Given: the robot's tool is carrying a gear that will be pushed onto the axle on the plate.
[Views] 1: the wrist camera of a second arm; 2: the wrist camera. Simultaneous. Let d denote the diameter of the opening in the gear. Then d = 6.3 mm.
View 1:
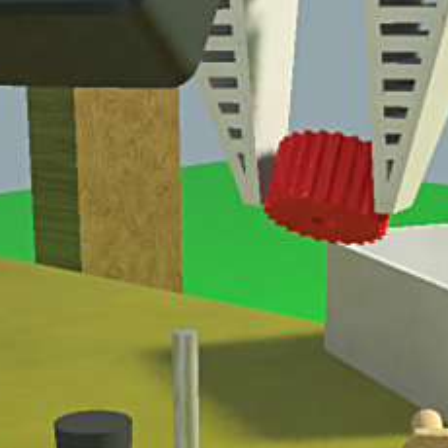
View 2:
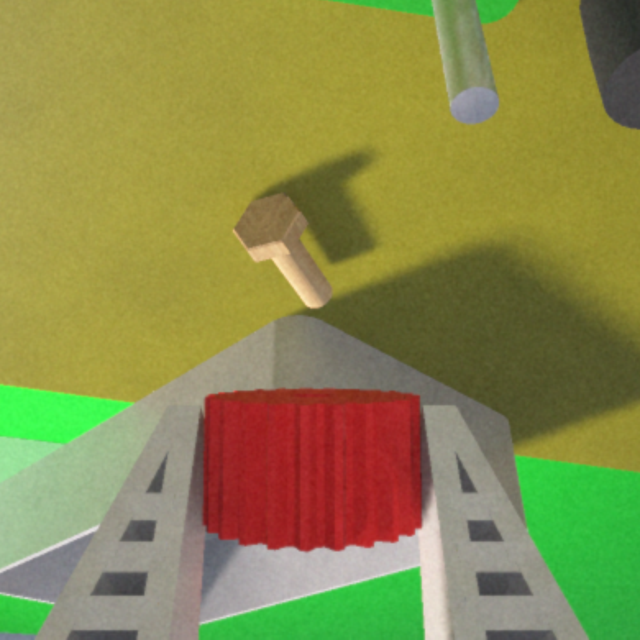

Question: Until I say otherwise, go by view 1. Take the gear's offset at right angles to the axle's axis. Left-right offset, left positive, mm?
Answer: -34 mm
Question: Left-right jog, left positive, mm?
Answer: 34 mm
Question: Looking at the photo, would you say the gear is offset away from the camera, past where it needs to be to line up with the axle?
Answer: Yes
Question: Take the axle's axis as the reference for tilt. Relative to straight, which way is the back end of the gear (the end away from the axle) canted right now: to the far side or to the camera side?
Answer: Far side
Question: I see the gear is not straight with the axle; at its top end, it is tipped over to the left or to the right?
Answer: It is tipped to the right.
